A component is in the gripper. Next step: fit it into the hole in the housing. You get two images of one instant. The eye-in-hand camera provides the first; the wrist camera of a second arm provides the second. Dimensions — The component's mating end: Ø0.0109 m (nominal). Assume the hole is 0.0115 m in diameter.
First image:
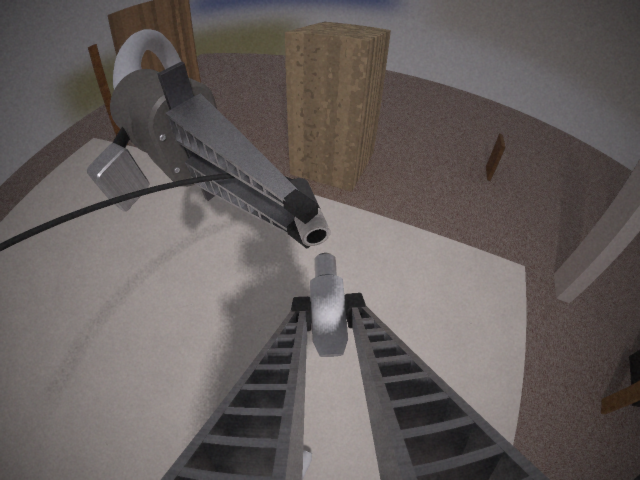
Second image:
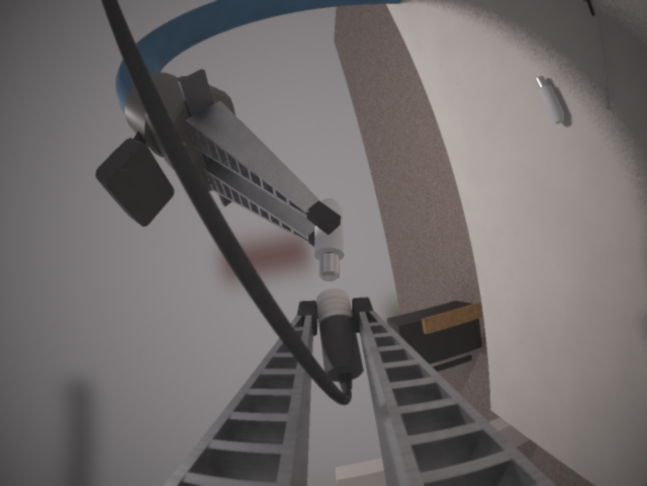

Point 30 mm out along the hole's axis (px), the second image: (325, 256)
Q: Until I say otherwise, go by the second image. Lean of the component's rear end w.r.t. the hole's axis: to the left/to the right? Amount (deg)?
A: 8 deg right
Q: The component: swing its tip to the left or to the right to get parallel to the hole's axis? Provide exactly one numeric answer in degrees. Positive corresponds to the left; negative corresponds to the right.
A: -8
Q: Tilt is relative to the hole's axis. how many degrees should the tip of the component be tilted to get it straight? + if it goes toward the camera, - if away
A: +15°
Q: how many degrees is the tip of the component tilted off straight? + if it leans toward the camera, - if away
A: -15°
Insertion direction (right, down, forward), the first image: [-0.32, -0.75, 0.57]
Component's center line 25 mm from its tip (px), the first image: (327, 302)
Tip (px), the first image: (324, 256)
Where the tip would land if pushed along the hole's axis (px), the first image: (316, 236)
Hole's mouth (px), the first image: (316, 236)
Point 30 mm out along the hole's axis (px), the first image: (335, 283)
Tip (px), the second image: (329, 278)
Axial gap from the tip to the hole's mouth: 0.013 m
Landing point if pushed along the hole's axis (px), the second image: (332, 298)
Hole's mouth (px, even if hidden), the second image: (332, 298)
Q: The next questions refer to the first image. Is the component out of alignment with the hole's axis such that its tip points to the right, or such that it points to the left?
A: Right
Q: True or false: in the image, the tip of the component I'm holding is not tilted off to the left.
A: True
